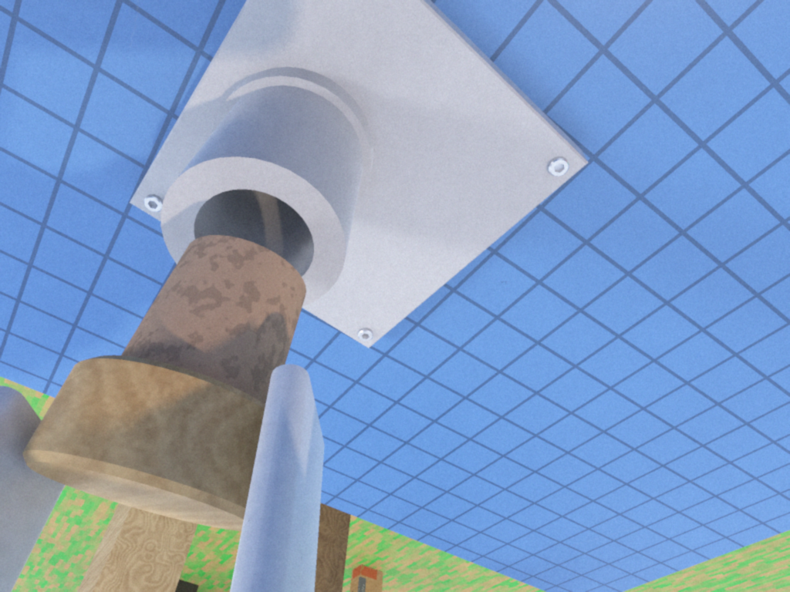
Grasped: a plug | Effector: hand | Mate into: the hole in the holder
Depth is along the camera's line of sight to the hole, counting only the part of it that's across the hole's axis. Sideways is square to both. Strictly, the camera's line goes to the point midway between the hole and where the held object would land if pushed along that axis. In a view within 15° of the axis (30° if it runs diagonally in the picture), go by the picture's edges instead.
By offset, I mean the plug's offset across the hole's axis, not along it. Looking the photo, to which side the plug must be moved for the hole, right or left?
Left
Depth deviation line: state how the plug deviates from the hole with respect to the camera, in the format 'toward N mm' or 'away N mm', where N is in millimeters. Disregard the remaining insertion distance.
toward 2.8 mm
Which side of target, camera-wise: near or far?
Near.
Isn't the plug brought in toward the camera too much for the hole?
Yes
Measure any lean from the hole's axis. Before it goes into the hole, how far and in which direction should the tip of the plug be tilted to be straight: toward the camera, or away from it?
20° away from the camera
